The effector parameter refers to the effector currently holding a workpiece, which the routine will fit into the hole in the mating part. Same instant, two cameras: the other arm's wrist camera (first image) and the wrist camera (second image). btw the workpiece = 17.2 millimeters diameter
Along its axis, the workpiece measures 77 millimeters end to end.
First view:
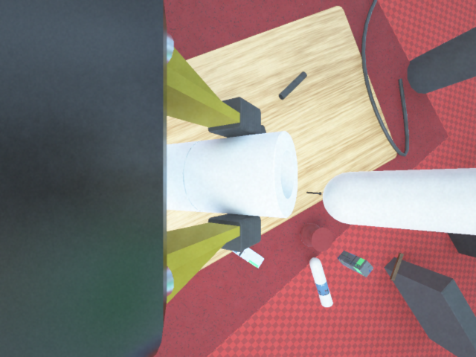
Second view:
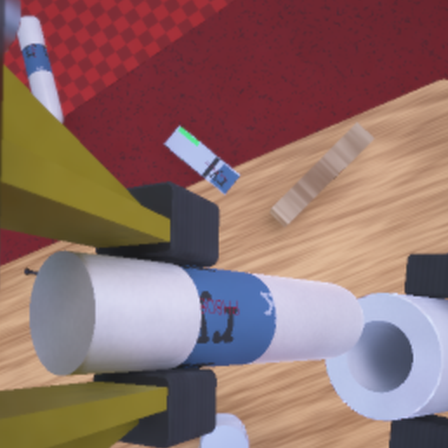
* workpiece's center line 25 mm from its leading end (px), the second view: [280, 319]
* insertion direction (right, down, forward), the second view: [0.80, 0.02, 0.60]
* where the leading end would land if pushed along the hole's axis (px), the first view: [290, 196]
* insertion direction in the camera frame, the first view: [-0.88, 0.01, 0.48]
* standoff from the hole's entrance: 11.9 mm
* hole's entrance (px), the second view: [377, 356]
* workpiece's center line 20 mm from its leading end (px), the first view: [393, 199]
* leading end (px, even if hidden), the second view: [342, 321]
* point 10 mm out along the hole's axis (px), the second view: [354, 357]
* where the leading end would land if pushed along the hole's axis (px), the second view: [370, 322]
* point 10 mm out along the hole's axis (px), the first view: [316, 174]
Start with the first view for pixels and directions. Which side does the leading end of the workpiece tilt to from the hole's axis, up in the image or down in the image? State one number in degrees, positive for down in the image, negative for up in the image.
0.1
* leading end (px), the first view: [323, 197]
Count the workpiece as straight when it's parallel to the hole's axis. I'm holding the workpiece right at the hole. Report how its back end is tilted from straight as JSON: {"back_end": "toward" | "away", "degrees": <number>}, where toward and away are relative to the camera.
{"back_end": "toward", "degrees": 5.4}
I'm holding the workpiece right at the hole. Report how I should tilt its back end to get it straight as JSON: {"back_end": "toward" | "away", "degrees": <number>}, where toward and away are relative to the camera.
{"back_end": "away", "degrees": 5.4}
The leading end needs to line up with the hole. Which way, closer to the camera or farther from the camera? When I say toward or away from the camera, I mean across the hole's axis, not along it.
closer
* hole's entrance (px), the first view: [287, 174]
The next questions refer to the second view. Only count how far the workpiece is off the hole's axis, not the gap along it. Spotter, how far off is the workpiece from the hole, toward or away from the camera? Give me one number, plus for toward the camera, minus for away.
-2.0 mm
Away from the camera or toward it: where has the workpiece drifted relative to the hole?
Away from it
